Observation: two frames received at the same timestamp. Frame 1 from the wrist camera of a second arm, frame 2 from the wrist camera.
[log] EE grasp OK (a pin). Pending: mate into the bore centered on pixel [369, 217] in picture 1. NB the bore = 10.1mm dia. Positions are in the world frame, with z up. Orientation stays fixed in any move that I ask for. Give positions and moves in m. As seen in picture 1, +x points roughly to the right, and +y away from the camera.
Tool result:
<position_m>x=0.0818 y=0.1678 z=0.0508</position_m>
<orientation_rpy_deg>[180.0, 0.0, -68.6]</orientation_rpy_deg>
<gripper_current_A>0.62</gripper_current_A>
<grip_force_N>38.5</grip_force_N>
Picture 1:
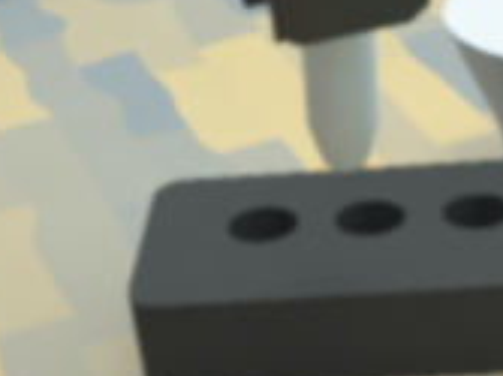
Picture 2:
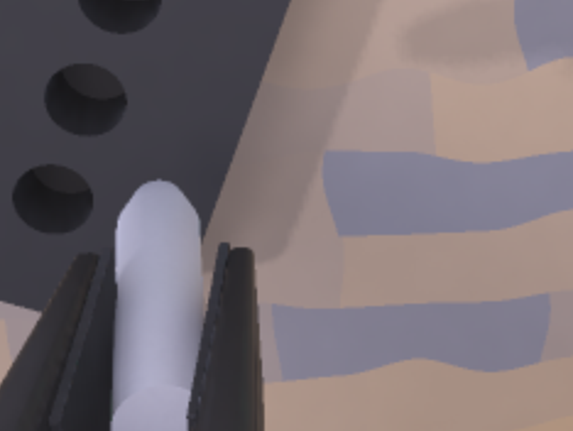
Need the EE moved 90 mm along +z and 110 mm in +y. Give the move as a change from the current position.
x=0.0000 y=0.1100 z=0.0900
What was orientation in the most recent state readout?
[180.0, 0.0, -68.6]
